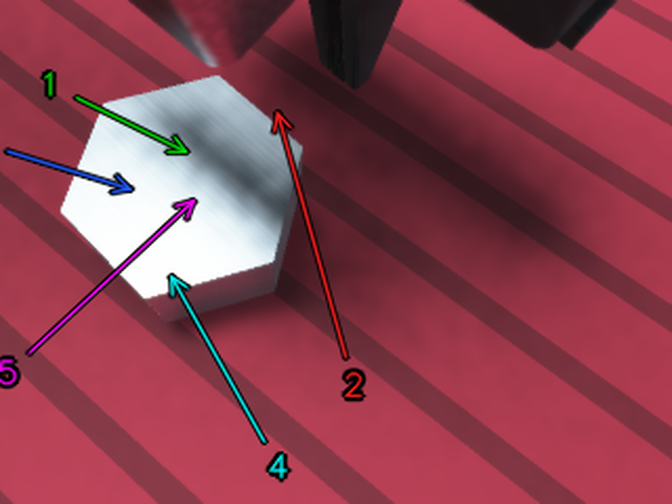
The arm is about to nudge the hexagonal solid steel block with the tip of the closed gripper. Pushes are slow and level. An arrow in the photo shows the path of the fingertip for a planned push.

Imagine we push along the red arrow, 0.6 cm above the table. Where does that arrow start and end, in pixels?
From [345, 357] to [277, 113]

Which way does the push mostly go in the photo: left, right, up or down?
up

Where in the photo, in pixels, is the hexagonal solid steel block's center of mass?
[191, 200]

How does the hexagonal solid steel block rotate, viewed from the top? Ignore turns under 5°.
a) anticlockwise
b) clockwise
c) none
a
